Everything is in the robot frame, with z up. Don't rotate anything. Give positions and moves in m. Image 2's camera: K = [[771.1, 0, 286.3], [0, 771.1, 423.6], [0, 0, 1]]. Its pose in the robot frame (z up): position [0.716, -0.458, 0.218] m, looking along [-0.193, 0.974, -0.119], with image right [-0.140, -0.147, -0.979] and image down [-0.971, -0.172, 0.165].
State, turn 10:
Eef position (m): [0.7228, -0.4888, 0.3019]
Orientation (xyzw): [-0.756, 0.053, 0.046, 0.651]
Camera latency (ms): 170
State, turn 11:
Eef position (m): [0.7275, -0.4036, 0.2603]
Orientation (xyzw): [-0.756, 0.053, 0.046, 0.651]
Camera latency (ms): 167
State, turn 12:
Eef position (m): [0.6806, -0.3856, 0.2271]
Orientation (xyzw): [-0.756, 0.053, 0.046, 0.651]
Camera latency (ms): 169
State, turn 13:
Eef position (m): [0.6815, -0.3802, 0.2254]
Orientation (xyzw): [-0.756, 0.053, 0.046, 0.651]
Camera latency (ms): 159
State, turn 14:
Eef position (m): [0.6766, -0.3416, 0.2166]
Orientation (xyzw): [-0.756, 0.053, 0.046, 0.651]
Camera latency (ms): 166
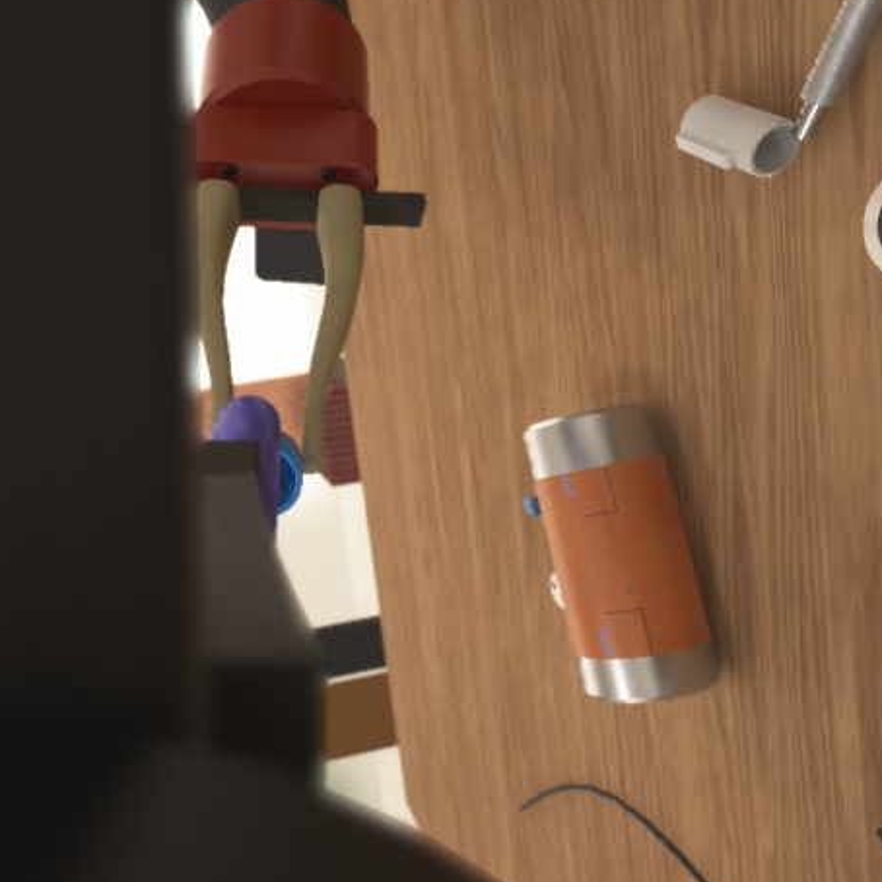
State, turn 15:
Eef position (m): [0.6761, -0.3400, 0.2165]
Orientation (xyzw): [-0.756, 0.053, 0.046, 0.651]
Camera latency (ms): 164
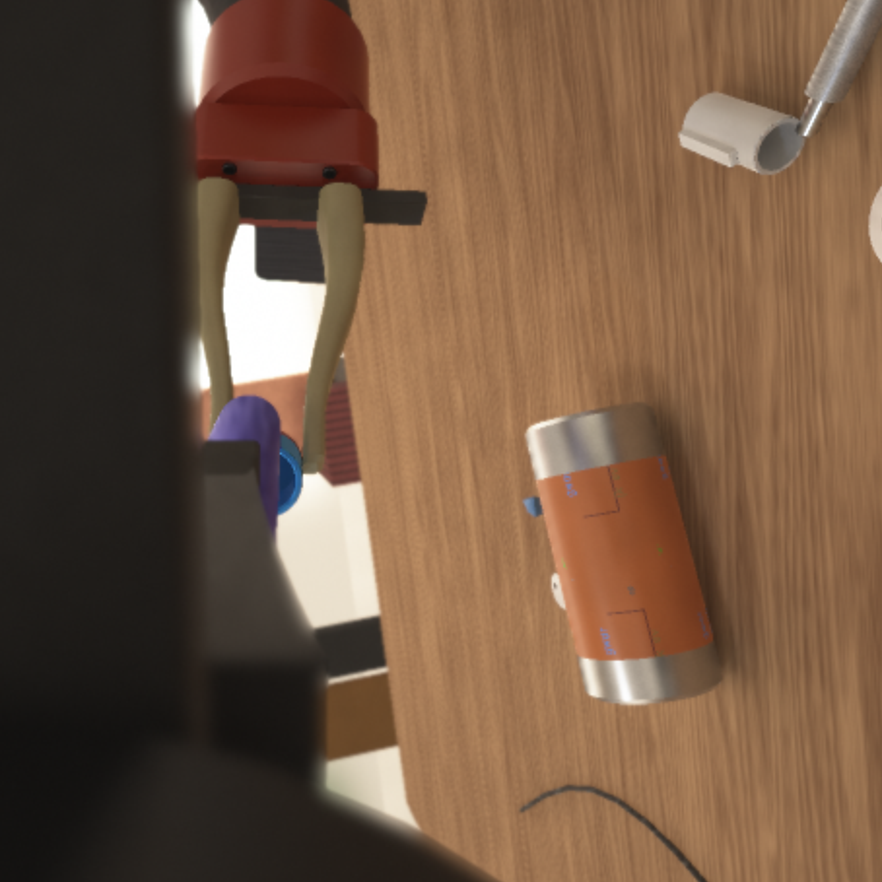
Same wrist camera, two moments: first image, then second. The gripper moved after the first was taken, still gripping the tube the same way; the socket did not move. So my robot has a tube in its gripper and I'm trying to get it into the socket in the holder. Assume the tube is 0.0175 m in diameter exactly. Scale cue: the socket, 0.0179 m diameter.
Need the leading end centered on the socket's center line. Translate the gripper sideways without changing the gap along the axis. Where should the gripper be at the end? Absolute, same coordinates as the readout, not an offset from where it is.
[0.6594, -0.3403, 0.2149]
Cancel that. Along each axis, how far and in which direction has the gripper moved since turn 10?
[-0.0467, 0.1488, -0.0854]
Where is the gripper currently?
[0.6761, -0.3400, 0.2165]
